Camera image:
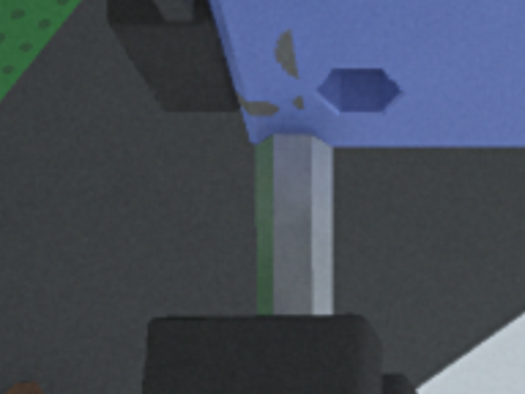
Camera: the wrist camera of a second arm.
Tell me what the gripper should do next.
Tilt the held hex key's tail end 11 degrees nearer to the camera, pivoting on its leading end. Turn it 4 degrees anticlockwise, as seen from its tail end. Move the held hex key 6.5 mm to the right and 8.1 mm nearer to the camera. Then guide it straight in.
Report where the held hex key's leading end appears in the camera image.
[294, 141]
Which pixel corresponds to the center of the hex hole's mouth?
[359, 93]
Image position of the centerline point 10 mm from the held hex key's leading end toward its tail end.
[294, 237]
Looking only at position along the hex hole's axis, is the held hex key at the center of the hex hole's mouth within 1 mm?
Yes
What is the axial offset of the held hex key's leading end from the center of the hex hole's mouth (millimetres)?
0.8 mm
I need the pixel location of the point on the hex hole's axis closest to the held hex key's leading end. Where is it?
[359, 100]
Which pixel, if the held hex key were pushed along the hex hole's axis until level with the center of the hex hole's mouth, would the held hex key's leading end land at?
[294, 135]
